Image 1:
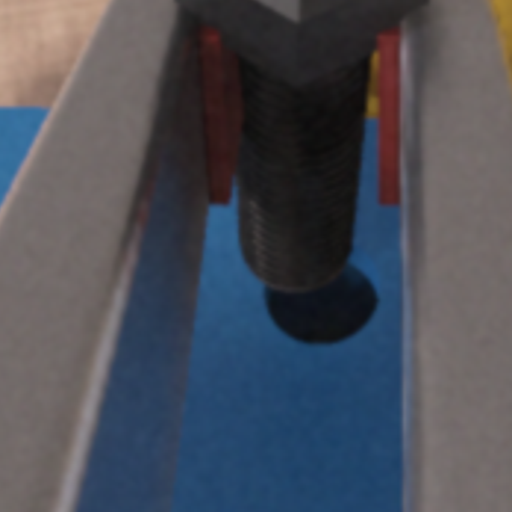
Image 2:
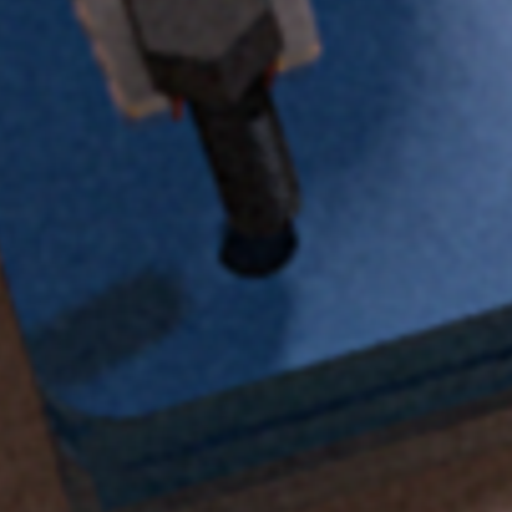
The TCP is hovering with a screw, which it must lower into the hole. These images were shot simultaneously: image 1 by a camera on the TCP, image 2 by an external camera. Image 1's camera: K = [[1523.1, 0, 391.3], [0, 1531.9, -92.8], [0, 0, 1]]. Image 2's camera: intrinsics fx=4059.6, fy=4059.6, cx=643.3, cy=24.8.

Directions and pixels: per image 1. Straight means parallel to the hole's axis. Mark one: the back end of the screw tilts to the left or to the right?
right
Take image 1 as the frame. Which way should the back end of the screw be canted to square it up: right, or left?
It should be canted left.
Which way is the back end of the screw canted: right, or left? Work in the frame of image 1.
It's canted right.
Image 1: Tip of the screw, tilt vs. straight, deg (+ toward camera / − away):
-2°
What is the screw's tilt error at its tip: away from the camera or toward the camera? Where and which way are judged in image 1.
The tip is off by 2° away from the camera.
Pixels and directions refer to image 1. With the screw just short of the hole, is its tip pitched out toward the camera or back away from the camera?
Back away from the camera
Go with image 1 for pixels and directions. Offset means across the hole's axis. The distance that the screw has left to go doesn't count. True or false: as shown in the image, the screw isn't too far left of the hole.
False
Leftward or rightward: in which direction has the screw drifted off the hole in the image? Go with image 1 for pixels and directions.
Leftward
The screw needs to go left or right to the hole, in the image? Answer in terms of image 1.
Right
